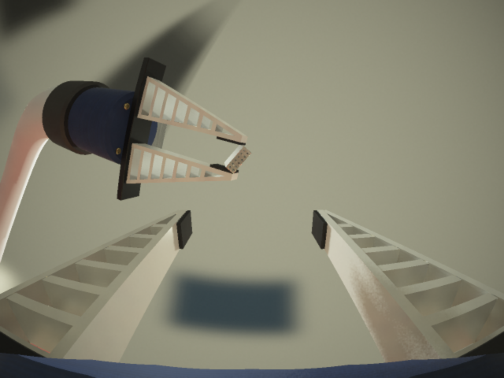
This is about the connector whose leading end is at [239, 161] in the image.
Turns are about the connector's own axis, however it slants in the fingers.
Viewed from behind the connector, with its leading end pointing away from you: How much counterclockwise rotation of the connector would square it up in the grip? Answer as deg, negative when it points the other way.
-27

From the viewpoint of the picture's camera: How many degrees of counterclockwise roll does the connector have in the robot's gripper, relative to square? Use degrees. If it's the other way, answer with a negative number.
-27
